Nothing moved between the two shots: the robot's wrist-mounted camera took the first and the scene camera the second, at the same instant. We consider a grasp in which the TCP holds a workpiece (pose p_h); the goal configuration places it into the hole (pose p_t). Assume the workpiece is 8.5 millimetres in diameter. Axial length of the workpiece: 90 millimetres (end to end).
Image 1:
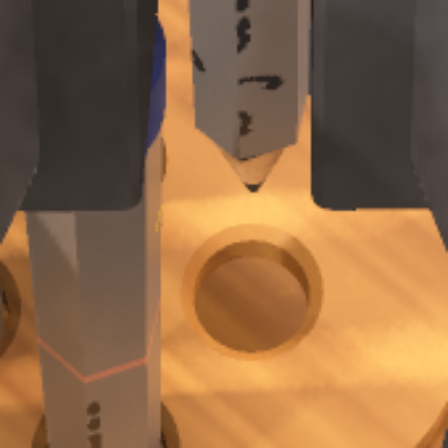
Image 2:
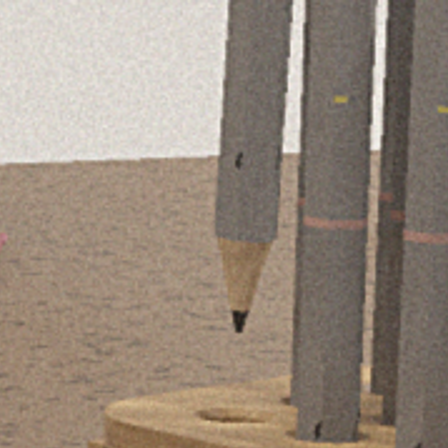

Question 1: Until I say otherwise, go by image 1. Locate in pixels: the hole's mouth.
(252, 291)

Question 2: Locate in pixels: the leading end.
(253, 187)

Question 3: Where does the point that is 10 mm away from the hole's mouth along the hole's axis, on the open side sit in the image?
(256, 241)

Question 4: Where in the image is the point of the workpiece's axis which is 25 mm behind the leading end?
(250, 23)

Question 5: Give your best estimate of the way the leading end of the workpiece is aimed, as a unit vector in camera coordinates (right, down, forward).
[-0.05, 0.62, 0.78]

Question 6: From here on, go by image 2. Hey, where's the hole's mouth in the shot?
(235, 415)

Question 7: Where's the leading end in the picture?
(238, 332)

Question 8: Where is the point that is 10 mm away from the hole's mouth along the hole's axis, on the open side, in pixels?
(237, 341)

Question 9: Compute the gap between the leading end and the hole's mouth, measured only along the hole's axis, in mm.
12 mm

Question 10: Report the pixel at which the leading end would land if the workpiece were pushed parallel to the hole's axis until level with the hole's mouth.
(235, 420)

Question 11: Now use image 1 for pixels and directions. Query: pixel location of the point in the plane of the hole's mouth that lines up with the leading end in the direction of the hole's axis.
(248, 247)

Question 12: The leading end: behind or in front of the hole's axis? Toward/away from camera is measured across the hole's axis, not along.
behind

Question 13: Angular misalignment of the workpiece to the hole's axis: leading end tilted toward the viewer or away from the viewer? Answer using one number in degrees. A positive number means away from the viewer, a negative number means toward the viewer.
-3

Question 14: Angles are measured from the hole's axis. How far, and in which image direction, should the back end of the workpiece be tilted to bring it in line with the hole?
2° to the right

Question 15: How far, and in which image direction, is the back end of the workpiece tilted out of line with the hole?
2° to the left
